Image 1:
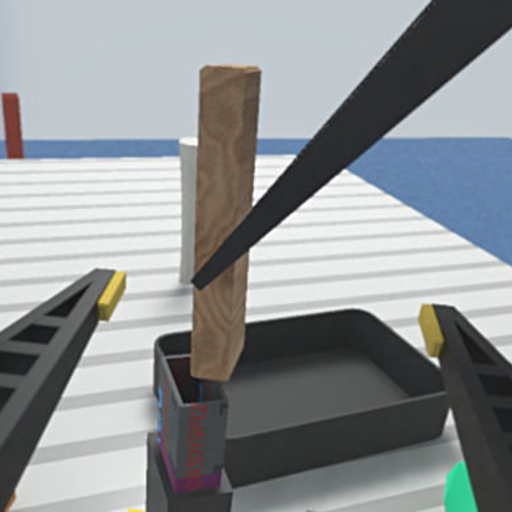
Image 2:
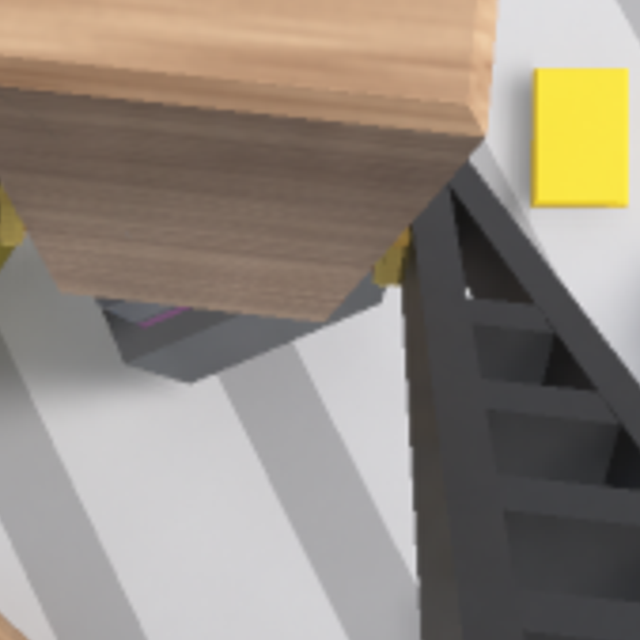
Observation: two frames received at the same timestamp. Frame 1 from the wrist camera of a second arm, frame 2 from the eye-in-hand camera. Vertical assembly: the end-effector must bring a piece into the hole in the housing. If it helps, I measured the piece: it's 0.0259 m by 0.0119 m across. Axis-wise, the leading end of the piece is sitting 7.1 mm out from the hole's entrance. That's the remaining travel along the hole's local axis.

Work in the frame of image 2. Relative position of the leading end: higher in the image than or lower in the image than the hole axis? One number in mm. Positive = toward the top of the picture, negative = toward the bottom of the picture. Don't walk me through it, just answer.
-8
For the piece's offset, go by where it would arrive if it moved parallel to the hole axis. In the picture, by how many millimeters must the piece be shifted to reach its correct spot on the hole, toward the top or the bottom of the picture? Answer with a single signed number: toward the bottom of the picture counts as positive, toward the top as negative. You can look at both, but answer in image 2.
-8 mm
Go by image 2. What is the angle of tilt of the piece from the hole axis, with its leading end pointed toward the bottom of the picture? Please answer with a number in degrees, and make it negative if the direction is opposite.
2
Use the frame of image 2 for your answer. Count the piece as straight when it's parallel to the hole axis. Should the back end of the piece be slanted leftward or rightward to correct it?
It should be slanted leftward.
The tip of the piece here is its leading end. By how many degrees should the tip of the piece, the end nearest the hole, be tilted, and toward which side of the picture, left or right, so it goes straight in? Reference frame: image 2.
5° to the right
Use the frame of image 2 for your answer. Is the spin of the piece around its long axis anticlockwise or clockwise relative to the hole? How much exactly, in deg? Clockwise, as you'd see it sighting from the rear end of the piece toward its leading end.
29 degrees clockwise
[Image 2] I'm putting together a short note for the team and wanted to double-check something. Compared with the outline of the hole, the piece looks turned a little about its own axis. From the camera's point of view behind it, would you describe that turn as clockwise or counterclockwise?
Clockwise
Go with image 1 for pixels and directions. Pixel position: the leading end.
[218, 363]
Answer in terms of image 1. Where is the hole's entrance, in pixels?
[193, 378]
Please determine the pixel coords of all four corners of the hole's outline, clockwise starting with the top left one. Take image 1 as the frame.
[165, 358], [201, 355], [223, 399], [183, 404]
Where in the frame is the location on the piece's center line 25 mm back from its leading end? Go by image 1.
[221, 291]
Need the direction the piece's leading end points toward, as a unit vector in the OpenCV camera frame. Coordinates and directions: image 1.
[-0.05, 0.91, 0.40]
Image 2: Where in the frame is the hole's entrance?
[203, 179]
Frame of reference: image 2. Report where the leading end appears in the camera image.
[198, 249]
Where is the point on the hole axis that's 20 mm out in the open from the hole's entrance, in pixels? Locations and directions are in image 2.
[186, 148]
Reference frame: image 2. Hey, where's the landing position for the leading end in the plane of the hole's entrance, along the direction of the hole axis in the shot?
[203, 256]
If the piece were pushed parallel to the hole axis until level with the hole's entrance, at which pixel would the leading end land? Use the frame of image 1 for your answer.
[216, 381]
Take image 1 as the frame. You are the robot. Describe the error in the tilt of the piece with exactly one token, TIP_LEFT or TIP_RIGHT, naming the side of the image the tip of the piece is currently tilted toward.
TIP_RIGHT
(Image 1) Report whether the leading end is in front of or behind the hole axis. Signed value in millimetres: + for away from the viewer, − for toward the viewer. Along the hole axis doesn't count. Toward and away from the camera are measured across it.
-1
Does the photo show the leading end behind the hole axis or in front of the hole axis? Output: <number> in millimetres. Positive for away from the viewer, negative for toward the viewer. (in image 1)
-1
